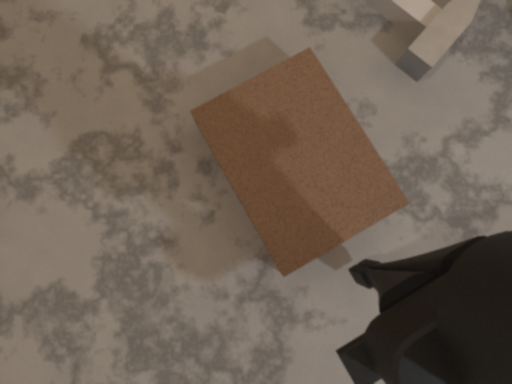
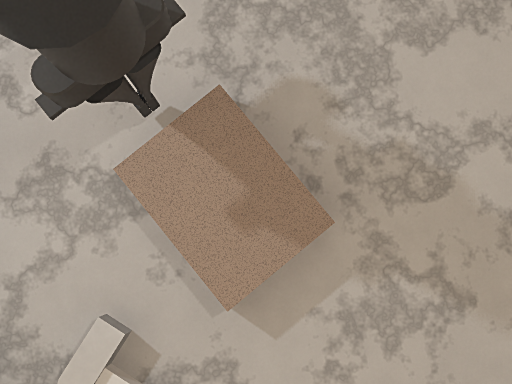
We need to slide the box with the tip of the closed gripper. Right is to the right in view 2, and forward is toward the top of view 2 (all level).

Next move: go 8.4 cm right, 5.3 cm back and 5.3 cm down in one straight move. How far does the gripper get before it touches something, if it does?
About 2.8 cm
